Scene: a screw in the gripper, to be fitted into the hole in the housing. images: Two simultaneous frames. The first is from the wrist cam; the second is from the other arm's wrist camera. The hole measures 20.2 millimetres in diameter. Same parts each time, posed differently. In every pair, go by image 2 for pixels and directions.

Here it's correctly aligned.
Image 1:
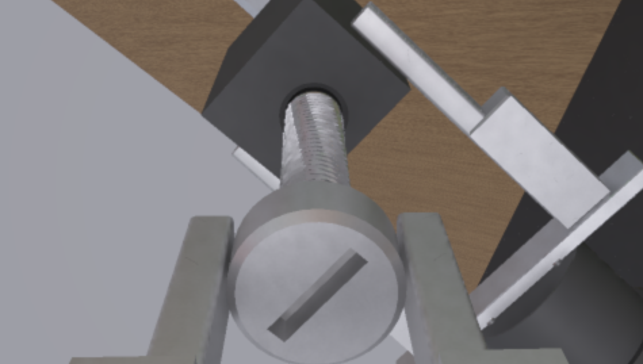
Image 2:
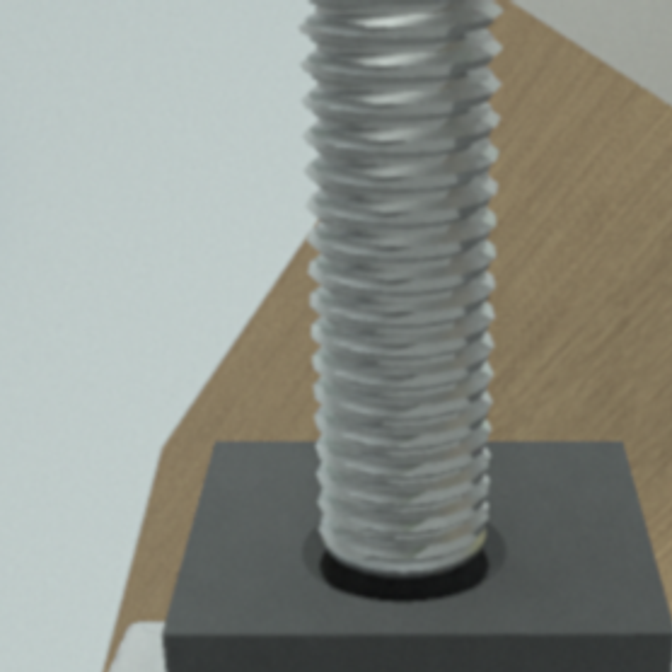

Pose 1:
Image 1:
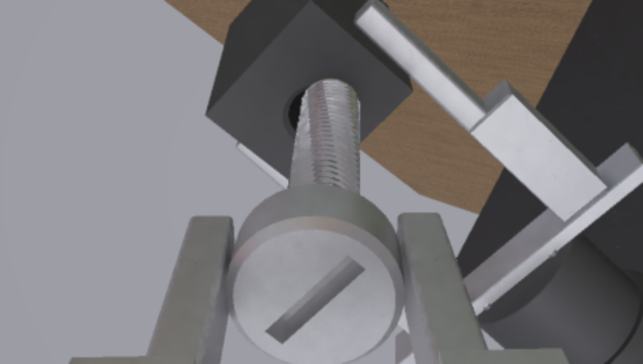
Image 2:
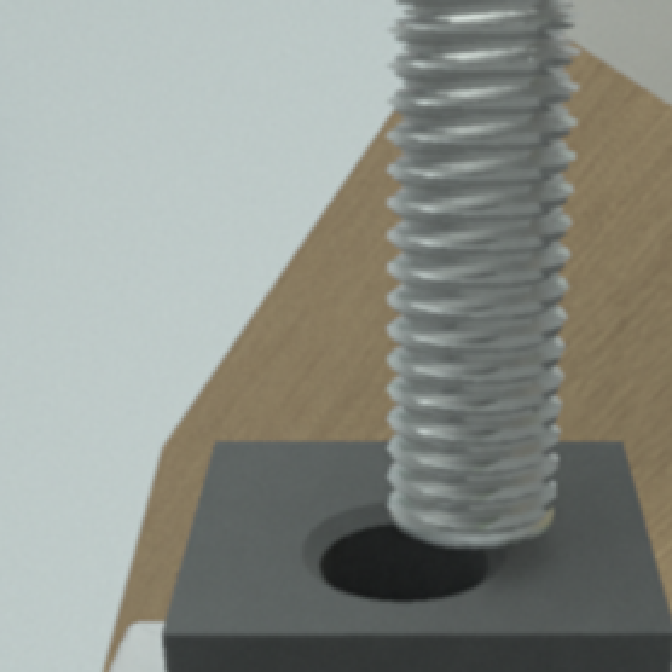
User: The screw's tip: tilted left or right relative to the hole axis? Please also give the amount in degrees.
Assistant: 0°
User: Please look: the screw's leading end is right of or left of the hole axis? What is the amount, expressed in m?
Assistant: 0.0079 m right
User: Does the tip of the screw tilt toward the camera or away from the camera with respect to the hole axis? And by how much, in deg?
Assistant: 5° toward
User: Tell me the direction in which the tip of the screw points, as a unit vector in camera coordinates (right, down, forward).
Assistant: [-0.02, 0.90, 0.45]
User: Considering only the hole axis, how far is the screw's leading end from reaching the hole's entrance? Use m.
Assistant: 0.0039 m

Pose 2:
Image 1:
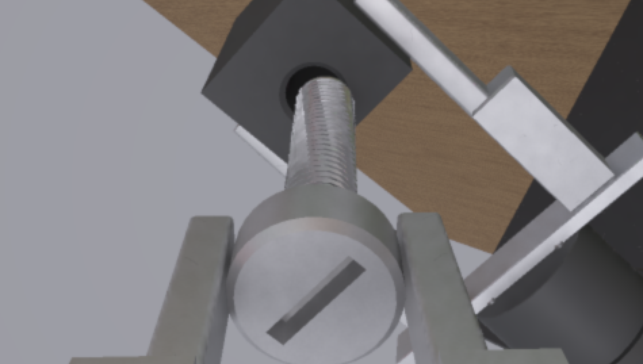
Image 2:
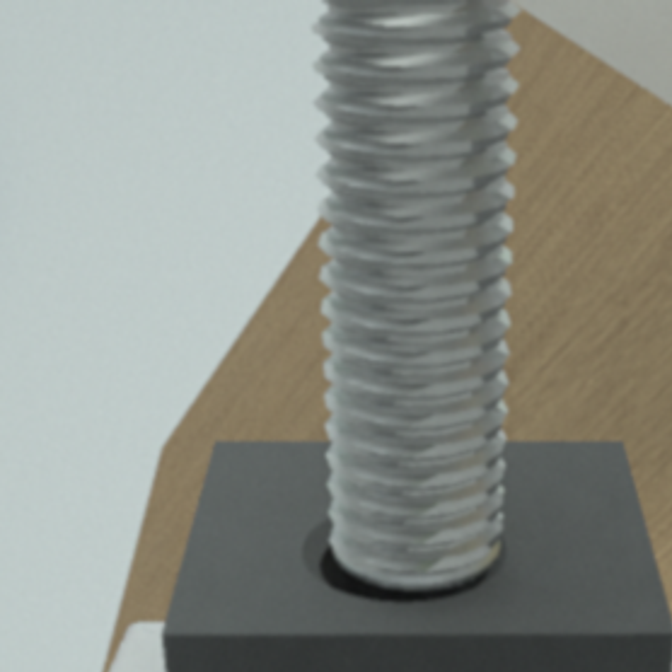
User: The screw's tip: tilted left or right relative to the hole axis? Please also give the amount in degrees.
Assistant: 0°
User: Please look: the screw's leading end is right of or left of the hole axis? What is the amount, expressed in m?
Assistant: 0.0014 m right
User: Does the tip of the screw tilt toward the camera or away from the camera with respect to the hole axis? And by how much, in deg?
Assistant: 0°
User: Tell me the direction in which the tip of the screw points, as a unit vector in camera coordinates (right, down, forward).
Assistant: [-0.01, 0.86, 0.52]
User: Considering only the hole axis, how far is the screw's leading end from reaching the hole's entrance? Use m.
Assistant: 0.0022 m
